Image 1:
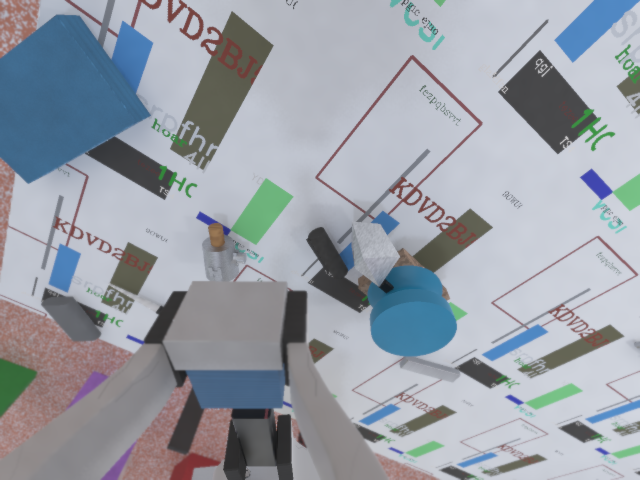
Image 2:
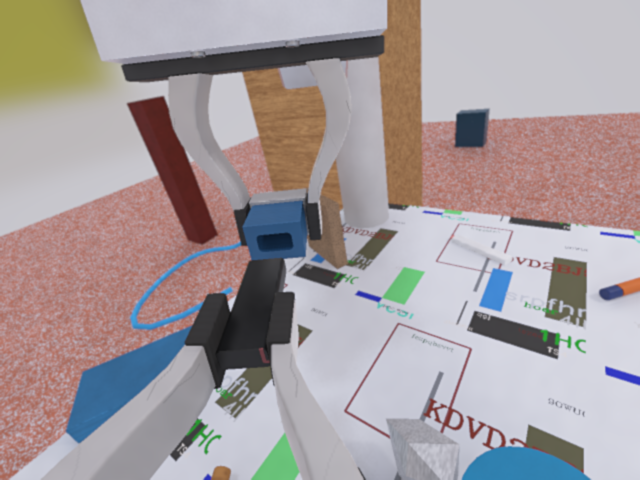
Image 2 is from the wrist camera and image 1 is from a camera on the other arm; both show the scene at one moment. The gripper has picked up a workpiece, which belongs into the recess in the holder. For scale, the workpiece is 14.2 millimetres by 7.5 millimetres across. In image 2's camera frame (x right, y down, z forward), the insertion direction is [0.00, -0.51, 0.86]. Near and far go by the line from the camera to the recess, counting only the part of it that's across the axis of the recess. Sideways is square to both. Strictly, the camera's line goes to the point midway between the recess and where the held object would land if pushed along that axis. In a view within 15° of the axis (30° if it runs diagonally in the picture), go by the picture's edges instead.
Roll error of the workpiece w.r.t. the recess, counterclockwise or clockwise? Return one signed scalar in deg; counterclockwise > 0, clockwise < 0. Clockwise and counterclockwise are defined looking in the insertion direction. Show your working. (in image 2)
Across its tip, its midline runs from (249, 268) to (285, 265)
Matched to the recess, that would run from (249, 268) to (285, 265)
So it's rolled about 0°
So: 0
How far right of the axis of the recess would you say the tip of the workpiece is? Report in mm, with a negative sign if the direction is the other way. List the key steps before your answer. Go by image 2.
Tip at (267, 266), recess at (275, 242)
Gap along the axis ≈ 17.9 mm
Pushed straight in, it lands at (273, 242)
Its miss has a component of 1.2 px left
Scale that way ≈ 2.3 px/mm
Offset = 1.2 / 2.3 = 0.5 mm
So: -0.5
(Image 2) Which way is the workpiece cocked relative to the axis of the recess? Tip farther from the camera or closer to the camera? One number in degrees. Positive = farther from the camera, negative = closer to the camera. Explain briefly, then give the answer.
If it were straight, the workpiece would be seen about 36° from end-on
It's seen about 37° from end-on
Its back end leans 37 - 36 = 1° farther from the camera, so its tip points closer to the camera
So: -1
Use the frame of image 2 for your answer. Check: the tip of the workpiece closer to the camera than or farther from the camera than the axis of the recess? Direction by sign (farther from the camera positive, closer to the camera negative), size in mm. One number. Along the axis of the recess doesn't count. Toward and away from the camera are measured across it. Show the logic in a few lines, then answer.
Image 2: tip at (267, 266), recess at (275, 242)
Image 1: tip at (252, 407), recess at (247, 380)
Let g be the gap along the axis, d the offset away from image 2's camera, and s the offset to the right in image 2
s ≈ -0.5 mm
In image 2 it looks 9.7 mm out along the axis: 0.53 g + 0.85 d = 9.7
In image 1 it looks 9.3 mm out along the axis: 0.53 g - 0.85 d - 0.01 s = 9.3
Solving: g = 17.9 mm, d = 0.2 mm
So: 0.2
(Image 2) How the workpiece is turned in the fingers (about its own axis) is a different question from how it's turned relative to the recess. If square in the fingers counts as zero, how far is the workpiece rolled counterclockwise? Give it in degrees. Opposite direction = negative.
5
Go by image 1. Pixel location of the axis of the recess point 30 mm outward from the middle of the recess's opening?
(257, 423)
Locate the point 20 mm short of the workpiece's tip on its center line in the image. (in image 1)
(257, 432)
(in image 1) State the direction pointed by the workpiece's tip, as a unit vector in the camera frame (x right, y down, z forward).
[0.02, -0.82, -0.57]
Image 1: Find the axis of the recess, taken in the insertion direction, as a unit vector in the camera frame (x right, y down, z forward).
[0.01, -0.82, -0.57]
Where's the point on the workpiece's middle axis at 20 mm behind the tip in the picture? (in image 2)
(258, 301)
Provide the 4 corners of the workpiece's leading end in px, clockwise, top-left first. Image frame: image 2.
(247, 260), (284, 256), (287, 272), (251, 275)
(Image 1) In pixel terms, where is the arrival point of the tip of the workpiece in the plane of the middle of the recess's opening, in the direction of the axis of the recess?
(245, 380)
